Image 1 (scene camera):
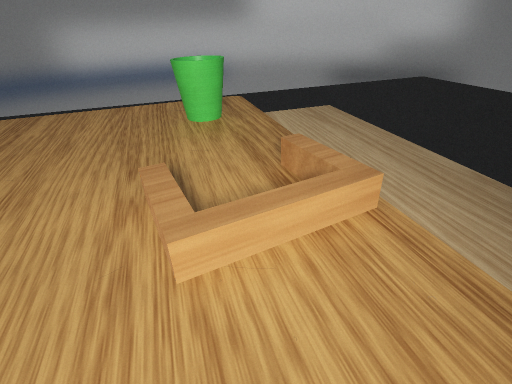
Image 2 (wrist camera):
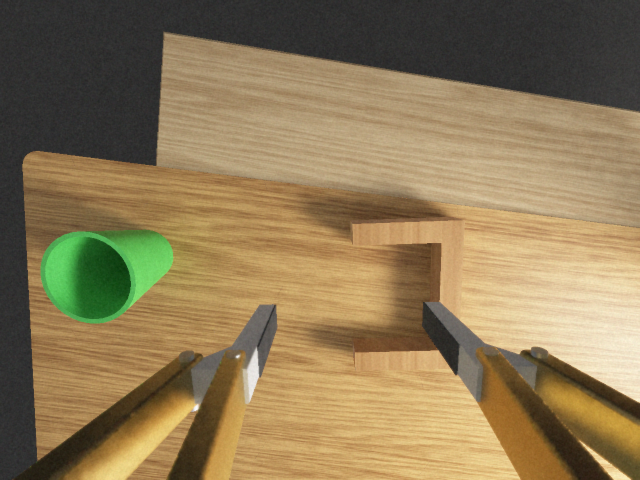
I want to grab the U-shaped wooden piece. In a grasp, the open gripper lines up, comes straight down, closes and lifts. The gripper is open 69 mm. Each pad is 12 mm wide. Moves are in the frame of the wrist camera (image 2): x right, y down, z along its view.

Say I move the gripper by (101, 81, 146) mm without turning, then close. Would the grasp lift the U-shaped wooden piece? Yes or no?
No

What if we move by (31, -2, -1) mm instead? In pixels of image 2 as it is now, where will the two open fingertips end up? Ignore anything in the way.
(341, 311) and (487, 309)

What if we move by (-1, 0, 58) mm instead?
(287, 294) and (392, 293)

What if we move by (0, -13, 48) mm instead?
(287, 276) and (396, 274)

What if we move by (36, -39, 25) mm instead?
(347, 235) and (471, 232)
